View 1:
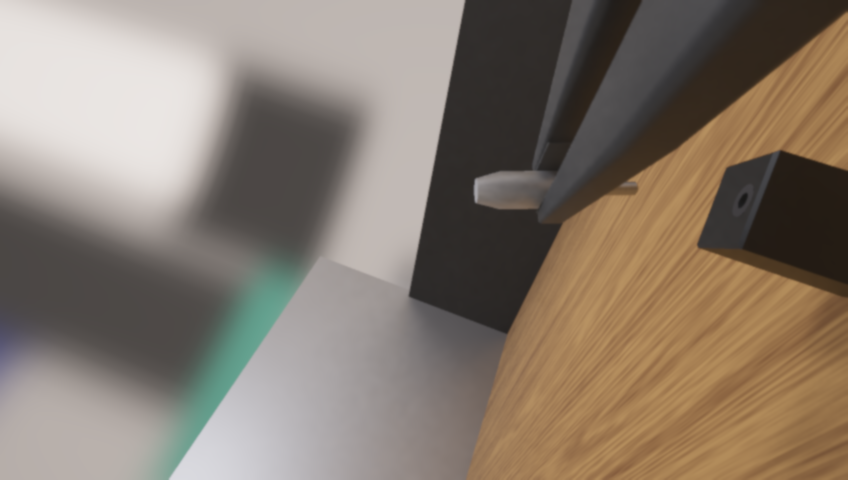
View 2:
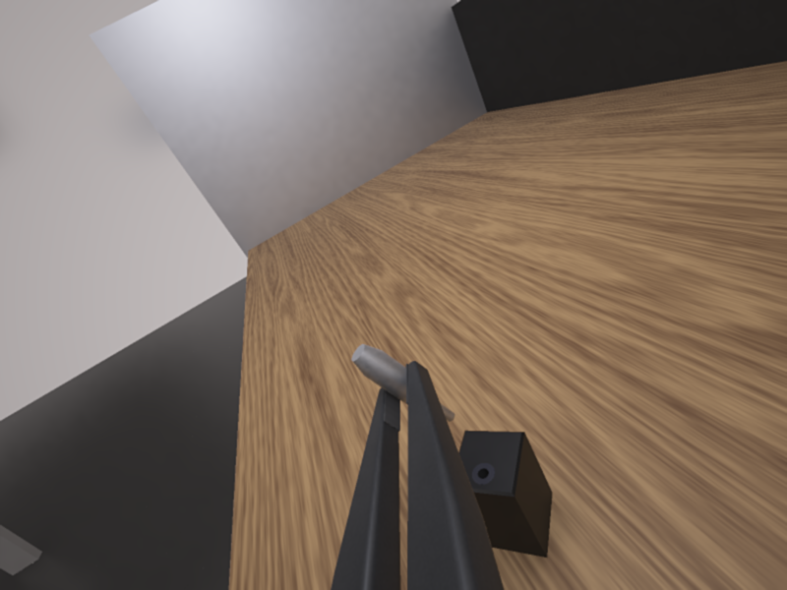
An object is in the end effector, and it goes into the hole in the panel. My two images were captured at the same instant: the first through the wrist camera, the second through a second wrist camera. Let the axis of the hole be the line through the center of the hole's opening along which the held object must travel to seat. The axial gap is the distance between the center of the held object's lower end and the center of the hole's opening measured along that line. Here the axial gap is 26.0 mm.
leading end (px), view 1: x=636, y=188
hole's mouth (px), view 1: x=742, y=200
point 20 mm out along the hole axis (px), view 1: x=670, y=177
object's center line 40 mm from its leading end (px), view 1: x=500, y=190
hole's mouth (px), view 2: x=483, y=473
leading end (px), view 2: x=452, y=417
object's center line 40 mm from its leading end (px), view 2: x=373, y=363
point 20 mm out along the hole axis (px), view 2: x=465, y=441
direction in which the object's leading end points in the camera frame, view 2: [0.75, 0.58, 0.32]
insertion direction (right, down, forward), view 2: [0.44, 0.79, 0.43]
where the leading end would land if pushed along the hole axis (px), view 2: x=475, y=459
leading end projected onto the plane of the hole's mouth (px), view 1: x=726, y=217

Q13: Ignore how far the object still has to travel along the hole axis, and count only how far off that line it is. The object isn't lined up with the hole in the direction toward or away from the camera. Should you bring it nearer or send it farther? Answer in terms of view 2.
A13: Nearer

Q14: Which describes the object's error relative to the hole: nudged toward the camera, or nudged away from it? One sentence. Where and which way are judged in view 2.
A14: It's nudged away from the camera.

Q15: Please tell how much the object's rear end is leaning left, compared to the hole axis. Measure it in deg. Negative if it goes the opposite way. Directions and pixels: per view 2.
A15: 22

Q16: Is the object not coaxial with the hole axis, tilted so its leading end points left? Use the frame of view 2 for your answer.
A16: no
